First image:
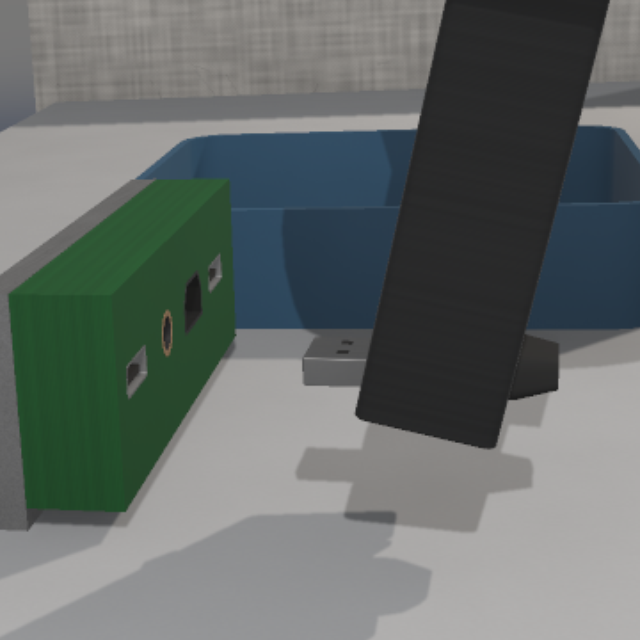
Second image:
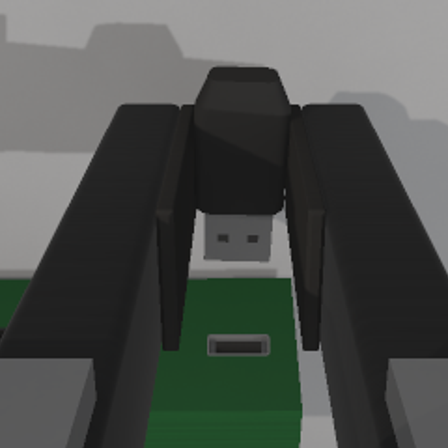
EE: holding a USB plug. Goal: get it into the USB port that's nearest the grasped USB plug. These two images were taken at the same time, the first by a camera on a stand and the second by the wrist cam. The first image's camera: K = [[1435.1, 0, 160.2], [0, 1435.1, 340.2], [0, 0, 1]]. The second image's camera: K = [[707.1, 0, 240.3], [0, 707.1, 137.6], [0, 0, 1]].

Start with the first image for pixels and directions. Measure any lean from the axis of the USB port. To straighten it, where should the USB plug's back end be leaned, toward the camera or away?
It should be leaned away from the camera.
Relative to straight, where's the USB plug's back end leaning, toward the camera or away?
It's leaning toward the camera.
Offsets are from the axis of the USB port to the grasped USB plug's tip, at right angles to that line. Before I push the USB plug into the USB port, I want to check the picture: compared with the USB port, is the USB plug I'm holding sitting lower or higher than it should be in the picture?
higher
